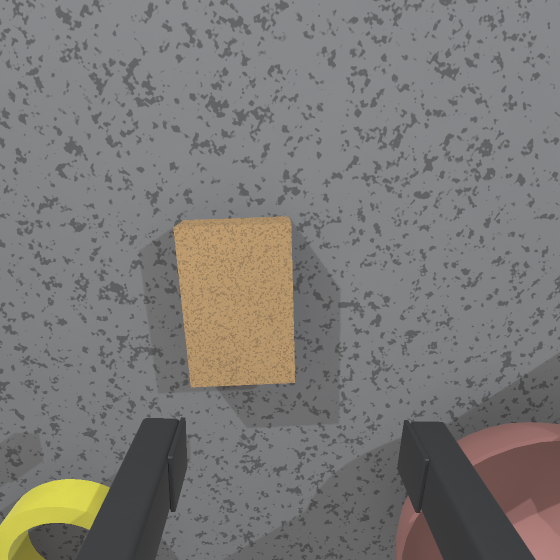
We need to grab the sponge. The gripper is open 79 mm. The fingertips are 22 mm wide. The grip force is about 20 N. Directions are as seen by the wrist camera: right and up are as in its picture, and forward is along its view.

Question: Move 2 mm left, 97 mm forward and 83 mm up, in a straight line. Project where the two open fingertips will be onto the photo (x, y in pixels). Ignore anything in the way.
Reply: [220, 241] and [349, 245]

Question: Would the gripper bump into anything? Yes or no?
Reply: Yes
